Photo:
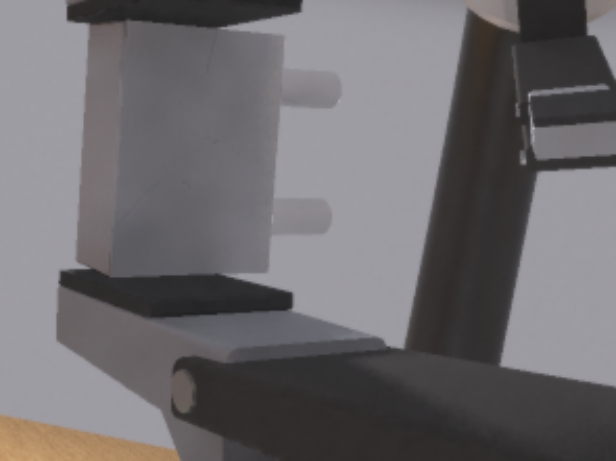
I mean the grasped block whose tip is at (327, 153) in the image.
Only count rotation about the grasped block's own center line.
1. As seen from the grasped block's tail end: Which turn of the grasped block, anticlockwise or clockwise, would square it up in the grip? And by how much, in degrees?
Anticlockwise, 4°

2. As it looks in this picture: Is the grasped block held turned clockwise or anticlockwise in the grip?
Clockwise

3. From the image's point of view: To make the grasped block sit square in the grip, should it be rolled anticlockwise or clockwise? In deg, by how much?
Anticlockwise, 4°
